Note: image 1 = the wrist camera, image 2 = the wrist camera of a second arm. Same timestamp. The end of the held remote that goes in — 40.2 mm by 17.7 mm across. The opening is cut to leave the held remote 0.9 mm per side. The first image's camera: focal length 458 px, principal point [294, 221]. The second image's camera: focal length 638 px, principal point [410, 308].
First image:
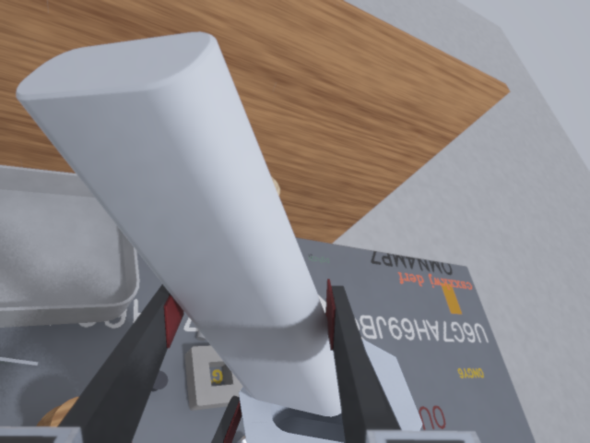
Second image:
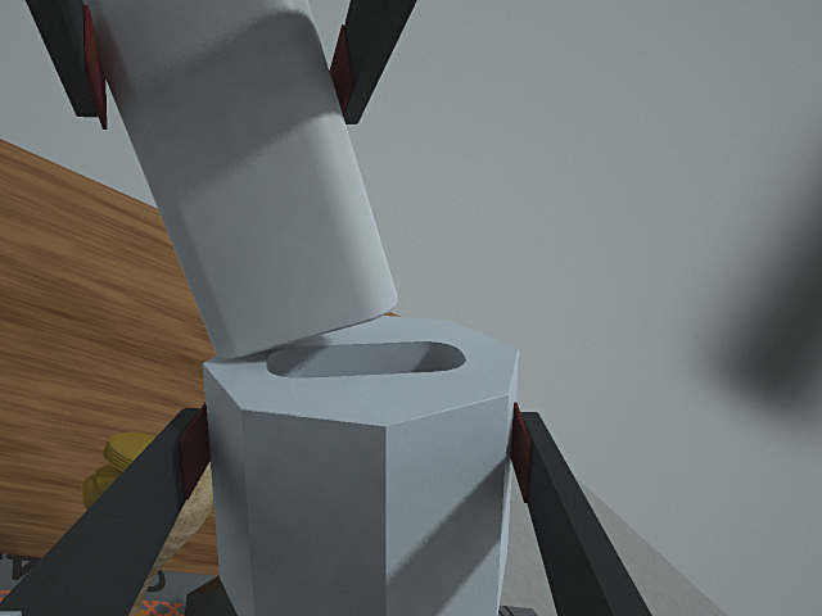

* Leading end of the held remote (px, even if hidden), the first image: [298, 385]
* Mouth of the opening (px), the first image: [328, 411]
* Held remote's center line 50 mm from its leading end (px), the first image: [254, 310]
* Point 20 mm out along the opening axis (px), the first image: [332, 390]
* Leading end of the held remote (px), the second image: [308, 326]
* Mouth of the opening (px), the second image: [367, 358]
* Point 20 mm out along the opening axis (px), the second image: [366, 265]
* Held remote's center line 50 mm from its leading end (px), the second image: [226, 91]
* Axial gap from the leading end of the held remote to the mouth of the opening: 6 mm
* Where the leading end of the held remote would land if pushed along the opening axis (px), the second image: [309, 352]
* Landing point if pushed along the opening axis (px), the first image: [298, 390]
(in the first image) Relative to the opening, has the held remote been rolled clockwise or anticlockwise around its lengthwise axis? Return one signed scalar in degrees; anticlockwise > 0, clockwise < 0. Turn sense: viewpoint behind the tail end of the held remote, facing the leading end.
-8.9
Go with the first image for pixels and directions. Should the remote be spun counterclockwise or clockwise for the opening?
Counterclockwise
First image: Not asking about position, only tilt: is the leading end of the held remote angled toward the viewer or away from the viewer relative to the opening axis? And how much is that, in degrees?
Toward, 1.1 deg
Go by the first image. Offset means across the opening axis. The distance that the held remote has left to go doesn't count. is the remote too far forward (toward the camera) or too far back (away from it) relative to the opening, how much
too far back, 6 mm
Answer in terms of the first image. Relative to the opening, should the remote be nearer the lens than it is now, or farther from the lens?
Nearer
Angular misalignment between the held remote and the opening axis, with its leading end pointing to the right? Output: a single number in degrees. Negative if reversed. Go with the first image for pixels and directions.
16.5
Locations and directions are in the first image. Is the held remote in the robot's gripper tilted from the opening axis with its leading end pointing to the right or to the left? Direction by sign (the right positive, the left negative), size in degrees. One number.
16.5
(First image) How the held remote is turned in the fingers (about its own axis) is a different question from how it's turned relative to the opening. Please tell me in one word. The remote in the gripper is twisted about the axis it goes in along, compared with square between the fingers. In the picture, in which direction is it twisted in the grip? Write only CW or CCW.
CW
